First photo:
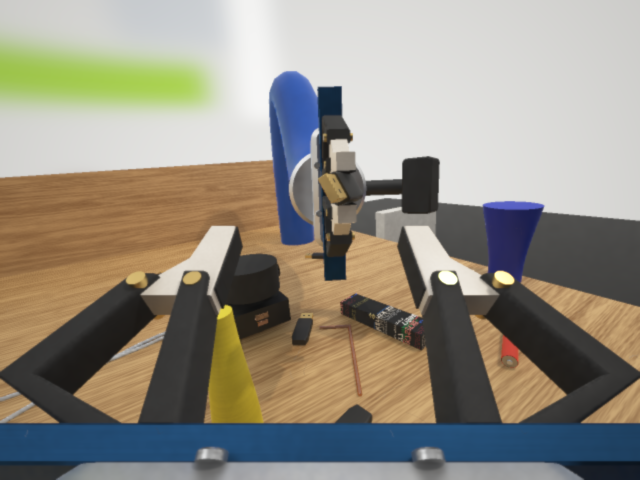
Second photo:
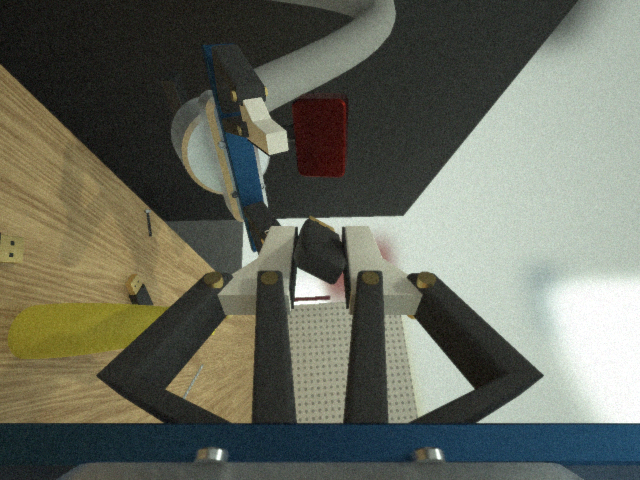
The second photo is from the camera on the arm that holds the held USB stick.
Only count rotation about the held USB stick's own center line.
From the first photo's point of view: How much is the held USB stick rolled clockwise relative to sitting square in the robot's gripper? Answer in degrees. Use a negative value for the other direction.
-29
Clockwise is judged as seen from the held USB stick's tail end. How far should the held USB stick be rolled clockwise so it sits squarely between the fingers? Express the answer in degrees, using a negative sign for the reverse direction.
-29
